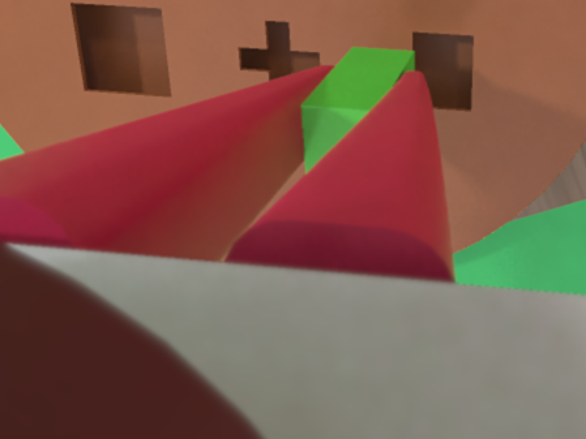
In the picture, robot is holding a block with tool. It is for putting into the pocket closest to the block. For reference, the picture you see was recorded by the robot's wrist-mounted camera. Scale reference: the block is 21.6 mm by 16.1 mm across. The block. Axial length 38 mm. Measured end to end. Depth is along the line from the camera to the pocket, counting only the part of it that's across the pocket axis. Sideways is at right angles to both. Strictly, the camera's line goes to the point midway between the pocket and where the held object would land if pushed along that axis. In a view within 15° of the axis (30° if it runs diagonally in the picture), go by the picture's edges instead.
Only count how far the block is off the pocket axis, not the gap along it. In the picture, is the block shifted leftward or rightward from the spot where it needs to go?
It's shifted leftward.

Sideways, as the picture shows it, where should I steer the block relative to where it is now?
Further right

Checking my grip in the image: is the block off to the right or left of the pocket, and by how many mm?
Left, 11.4 mm
